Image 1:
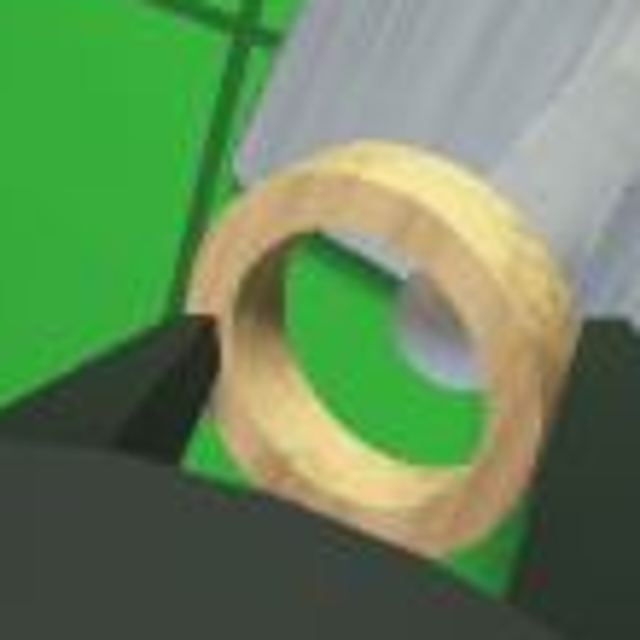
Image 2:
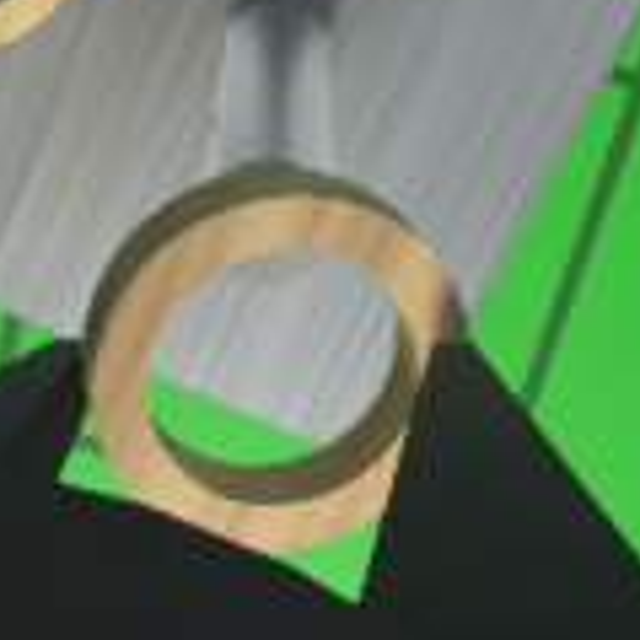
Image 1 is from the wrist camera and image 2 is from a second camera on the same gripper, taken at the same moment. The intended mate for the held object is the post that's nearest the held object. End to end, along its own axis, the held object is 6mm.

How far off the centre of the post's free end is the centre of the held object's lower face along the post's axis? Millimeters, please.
12.3 mm

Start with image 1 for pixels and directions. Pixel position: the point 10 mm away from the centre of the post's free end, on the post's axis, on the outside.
(418,383)

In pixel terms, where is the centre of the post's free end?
(459,325)

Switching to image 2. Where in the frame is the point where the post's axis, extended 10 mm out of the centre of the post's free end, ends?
(264,272)

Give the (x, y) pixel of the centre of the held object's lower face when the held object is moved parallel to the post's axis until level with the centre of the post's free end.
(269,278)

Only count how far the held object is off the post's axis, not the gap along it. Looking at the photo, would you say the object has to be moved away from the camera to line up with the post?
No

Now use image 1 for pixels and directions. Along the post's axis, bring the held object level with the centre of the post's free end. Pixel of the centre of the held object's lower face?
(457,266)

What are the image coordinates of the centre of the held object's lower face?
(405,335)

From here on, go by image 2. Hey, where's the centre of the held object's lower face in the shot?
(266,344)

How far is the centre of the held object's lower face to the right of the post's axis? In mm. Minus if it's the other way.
0.4

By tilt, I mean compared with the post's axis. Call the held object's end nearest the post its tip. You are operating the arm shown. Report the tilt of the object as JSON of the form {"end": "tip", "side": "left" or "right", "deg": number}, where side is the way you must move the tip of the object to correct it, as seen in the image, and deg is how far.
{"end": "tip", "side": "right", "deg": 12.9}

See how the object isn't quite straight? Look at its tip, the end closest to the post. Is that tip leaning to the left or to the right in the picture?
Left

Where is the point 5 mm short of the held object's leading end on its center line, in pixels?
(281,373)

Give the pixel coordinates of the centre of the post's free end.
(267,222)

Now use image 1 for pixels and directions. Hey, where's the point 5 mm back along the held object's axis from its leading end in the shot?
(365,363)
